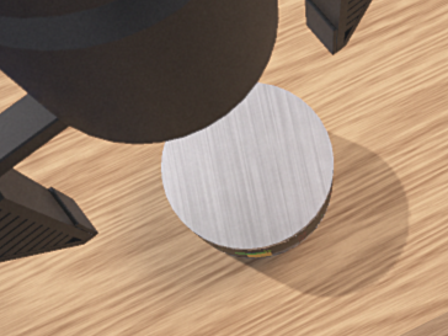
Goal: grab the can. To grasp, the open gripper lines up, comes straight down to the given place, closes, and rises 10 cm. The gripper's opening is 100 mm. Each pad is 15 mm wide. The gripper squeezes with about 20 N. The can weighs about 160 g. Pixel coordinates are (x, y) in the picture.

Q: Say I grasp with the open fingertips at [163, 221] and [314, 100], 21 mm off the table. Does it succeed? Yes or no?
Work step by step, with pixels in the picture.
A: Way in: clear.
The fingers overlap it by 14 mm from their tips.
Width at the pads: 84 mm
Once gripped, the pads press on it head-on.
Weight: about 160 g
Center of mass: [251, 173], 8 mm horizontally from the middle of where it's gripped
The pads can hold that.
Answer: Yes
